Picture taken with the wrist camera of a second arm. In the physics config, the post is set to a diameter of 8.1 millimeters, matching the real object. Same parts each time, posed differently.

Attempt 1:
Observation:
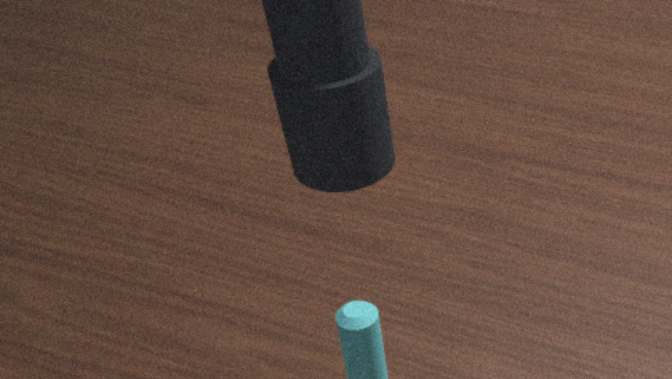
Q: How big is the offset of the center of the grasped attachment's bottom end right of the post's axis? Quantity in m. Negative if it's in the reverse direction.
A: +0.0023
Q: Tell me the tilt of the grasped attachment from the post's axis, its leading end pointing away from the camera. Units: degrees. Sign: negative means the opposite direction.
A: +1.3
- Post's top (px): (355, 309)
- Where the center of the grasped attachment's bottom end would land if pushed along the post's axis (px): (370, 321)

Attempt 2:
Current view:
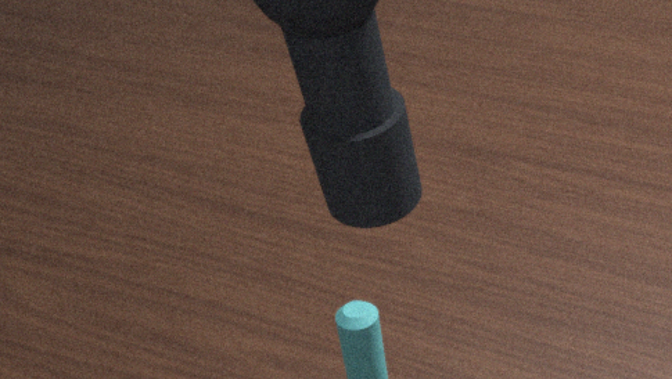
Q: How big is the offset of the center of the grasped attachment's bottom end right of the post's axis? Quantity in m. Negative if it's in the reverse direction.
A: +0.0063
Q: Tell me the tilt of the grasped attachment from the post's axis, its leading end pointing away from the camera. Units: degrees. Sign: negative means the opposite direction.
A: +5.2
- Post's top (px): (355, 309)
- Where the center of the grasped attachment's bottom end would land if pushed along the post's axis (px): (390, 313)

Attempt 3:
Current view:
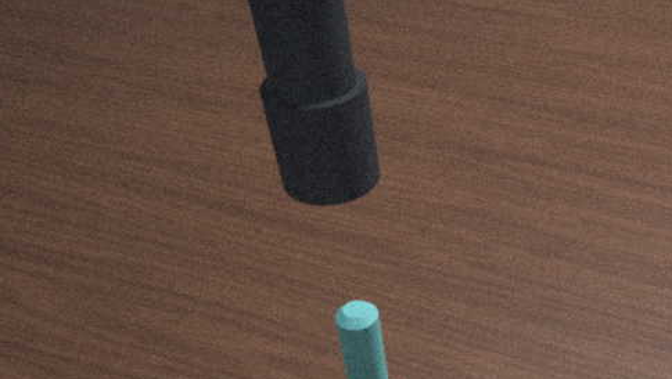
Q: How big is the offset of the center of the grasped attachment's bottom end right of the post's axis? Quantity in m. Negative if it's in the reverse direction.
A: -0.0001
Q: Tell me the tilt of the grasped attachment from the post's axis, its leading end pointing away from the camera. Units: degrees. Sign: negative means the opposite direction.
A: +0.5
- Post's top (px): (355, 309)
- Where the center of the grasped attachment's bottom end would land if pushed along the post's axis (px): (355, 308)
